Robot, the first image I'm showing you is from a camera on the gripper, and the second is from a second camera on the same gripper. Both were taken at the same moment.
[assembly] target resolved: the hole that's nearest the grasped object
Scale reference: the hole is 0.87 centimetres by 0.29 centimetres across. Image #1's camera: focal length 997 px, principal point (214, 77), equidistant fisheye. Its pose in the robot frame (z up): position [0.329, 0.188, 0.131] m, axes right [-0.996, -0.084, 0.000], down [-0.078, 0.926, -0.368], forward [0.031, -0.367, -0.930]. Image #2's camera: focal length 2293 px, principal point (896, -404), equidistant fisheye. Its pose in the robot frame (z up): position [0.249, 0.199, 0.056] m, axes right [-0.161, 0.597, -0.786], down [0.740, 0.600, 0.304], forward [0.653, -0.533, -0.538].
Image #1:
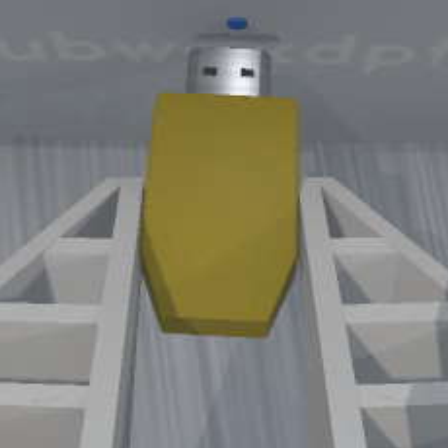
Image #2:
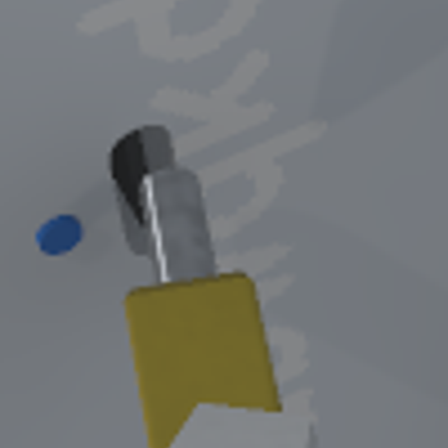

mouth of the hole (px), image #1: (236, 39)
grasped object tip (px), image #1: (230, 54)
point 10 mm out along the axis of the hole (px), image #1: (235, 134)
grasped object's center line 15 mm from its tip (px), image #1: (222, 179)
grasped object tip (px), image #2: (176, 220)
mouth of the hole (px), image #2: (148, 192)
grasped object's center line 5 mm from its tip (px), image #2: (195, 321)
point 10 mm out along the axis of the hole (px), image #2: (258, 370)
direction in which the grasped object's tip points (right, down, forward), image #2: [-0.34, -0.64, 0.69]
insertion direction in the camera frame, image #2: [-0.61, -0.55, 0.58]
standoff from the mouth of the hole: 1 mm
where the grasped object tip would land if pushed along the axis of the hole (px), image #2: (161, 196)
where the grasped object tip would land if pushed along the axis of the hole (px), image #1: (230, 41)
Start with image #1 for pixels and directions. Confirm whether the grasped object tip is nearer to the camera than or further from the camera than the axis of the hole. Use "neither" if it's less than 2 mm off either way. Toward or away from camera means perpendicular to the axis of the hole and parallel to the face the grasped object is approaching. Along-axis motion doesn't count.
neither
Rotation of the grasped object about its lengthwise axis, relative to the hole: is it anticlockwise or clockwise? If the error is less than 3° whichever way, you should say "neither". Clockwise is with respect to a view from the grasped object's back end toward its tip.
neither
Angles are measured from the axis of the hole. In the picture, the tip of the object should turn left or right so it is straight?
left
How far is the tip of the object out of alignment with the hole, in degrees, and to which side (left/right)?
2 degrees, right
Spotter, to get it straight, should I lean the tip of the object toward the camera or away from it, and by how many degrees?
Toward the camera, 18°
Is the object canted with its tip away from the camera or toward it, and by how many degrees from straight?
Tip away from the camera, 18°
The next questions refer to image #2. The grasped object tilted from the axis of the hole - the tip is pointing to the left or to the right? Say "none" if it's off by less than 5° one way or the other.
right
